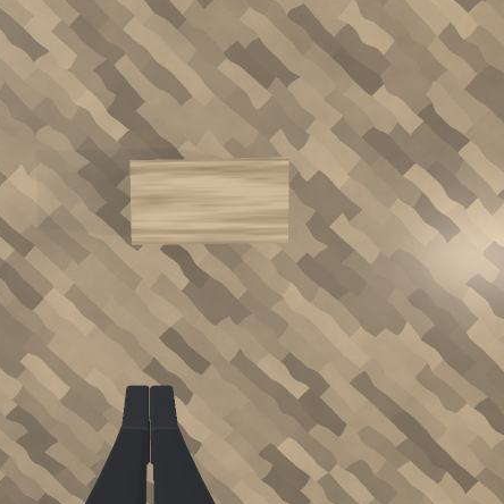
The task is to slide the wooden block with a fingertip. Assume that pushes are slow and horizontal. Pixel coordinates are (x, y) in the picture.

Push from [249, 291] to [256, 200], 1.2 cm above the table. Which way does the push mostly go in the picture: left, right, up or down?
up

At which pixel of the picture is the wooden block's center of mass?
[203, 202]

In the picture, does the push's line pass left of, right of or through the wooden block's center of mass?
Right of it

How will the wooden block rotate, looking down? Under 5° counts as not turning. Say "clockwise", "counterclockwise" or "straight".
counterclockwise
